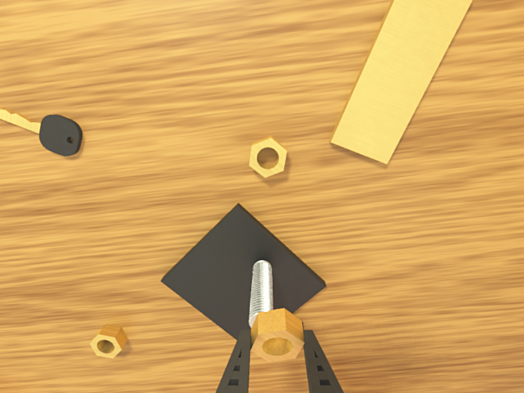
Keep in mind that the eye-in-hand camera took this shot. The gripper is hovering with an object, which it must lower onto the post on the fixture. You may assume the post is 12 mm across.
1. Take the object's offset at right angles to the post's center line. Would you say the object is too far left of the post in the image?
No
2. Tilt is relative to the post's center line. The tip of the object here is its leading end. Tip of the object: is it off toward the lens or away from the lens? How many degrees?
Toward the lens, 12°
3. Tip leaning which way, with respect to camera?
Toward the camera.
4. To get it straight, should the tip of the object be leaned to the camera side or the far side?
Lean it 12° to the far side.
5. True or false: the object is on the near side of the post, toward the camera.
True
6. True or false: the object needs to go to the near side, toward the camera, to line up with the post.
False
